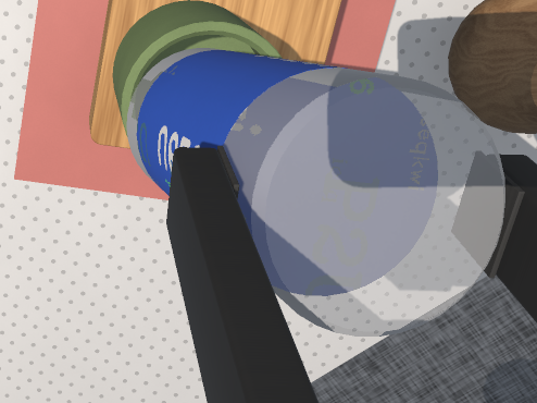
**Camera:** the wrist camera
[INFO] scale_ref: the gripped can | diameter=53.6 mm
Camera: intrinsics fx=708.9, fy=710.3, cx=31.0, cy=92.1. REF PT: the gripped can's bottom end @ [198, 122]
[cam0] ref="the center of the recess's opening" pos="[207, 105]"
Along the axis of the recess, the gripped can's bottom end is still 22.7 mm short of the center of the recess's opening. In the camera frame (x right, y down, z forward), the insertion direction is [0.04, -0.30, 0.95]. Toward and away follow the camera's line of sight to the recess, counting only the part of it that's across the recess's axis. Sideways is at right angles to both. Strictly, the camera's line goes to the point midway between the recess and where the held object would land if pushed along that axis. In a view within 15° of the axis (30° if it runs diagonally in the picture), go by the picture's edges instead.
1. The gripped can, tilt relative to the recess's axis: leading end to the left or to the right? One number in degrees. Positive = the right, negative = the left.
-12
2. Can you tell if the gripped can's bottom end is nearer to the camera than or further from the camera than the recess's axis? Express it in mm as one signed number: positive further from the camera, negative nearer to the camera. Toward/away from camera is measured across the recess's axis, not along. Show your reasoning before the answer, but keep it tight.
Leading end at [198, 122], recess at [207, 105]
Gap along the axis ≈ 22.7 mm
Pushed straight in, it lands at [187, 102]
Its miss has a component of 12.6 px nearer to the camera
Scale that way ≈ 2.41 px/mm
Offset = 12.6 / 2.41 = 5.2 mm
Answer: -5.2
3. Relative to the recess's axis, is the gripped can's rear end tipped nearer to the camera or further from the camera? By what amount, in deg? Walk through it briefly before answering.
Leading end at [198, 122]
50 mm back along its center line: [253, 148]
If it were straight, that would be at [231, 179]
The difference has a component of 14.3 px nearer to the camera
At about 3.15 px/mm, that's 14.3 / 3.15 = 4.5 mm
Its rear end leans asin(4.5 / 50) = 5° that way, so its leading end points further from the camera
Answer: nearer, 5°
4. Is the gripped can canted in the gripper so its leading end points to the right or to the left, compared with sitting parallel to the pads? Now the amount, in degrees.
left, 7°
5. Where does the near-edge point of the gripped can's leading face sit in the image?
[162, 65]
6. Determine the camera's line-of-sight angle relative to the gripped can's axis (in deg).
20°
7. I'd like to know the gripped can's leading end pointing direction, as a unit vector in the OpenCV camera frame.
[-0.09, -0.11, 0.99]
